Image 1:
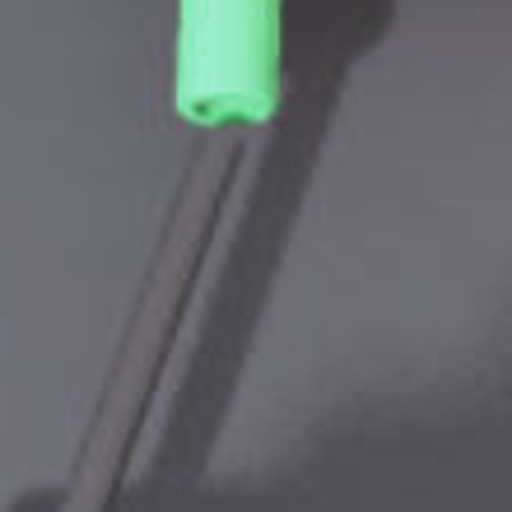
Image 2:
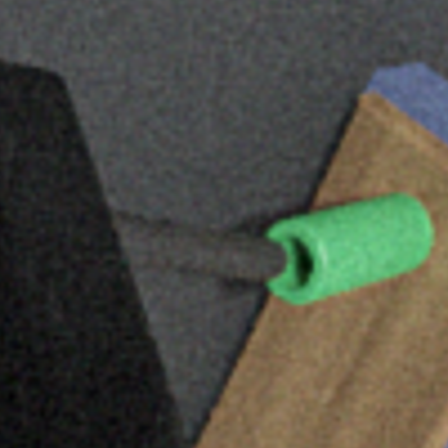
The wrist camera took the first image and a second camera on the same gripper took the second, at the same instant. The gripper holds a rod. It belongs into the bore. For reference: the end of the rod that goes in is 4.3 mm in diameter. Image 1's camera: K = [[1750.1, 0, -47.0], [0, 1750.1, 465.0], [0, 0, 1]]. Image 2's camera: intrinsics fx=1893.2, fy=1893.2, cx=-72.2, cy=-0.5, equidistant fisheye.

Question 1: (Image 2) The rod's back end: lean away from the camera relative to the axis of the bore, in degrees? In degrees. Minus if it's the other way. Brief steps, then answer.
Tip at (269, 259)
20 mm back along its center line: (164, 243)
If it were straight, that would be at (135, 295)
The difference has a component of 35.2 px towards the camera
At about 7.99 px/mm, that's 35.2 / 7.99 = 4.4 mm
Its back end leans asin(4.4 / 20) = 13° that way, so its tip points away from the camera
=> -13

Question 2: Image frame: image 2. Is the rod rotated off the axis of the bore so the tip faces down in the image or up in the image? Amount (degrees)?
down, 11 deg

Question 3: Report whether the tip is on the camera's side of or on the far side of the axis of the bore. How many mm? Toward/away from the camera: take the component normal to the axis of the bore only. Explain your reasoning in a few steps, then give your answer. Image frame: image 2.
Image 2: tip at (269, 259), bore at (290, 262)
Image 1: tip at (221, 140), bore at (226, 110)
Let g be the gap along the axis, d the offset away from image 2's camera, and s the offset downward in image 2
s ≈ -0.9 mm
In image 2 it looks 2.0 mm out along the axis: 0.63 g + 0.78 d = 2.0
In image 1 it looks 2.6 mm out along the axis: 0.93 g + 0.28 d - 0.23 s = 2.6
Solving: g = 2.4 mm, d = 0.6 mm
=> far side, 0.6 mm
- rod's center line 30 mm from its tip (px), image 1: (106, 450)
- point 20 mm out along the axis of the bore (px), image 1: (216, 329)
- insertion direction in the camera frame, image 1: [0.07, -0.98, 0.16]
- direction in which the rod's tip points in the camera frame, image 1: [0.36, -0.92, 0.16]
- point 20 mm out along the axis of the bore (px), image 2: (159, 298)
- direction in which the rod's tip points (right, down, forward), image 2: [0.62, 0.19, 0.76]
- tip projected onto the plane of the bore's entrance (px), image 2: (283, 255)
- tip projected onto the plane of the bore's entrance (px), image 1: (223, 114)

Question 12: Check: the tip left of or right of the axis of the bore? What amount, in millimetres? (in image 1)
left, 0.2 mm
